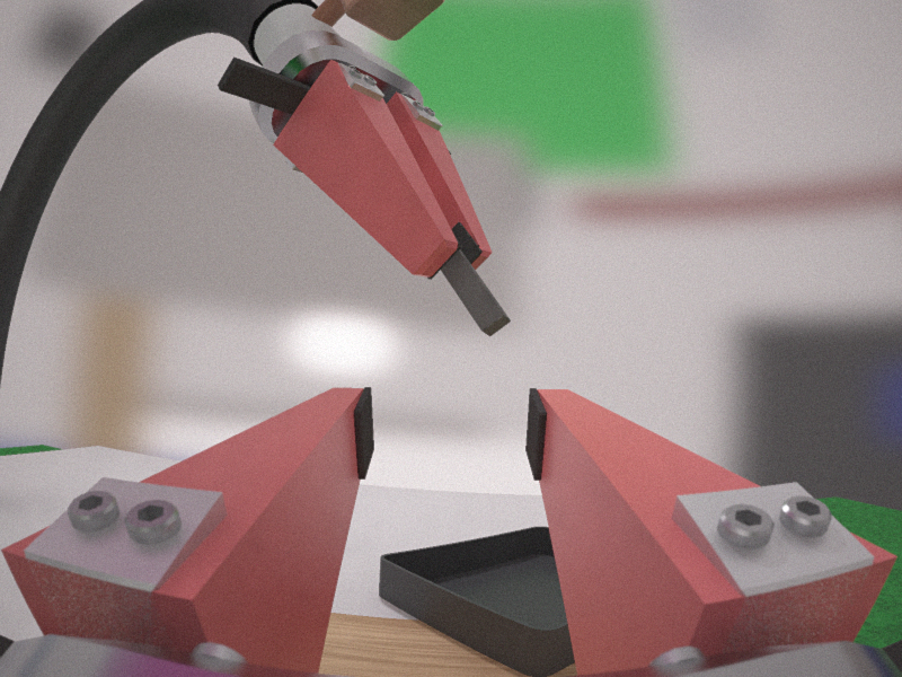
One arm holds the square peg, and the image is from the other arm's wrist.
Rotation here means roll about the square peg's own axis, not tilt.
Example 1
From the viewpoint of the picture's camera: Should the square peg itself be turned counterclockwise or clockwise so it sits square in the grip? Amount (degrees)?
18° counterclockwise

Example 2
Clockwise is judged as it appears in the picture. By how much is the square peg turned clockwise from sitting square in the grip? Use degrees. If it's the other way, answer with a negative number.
18
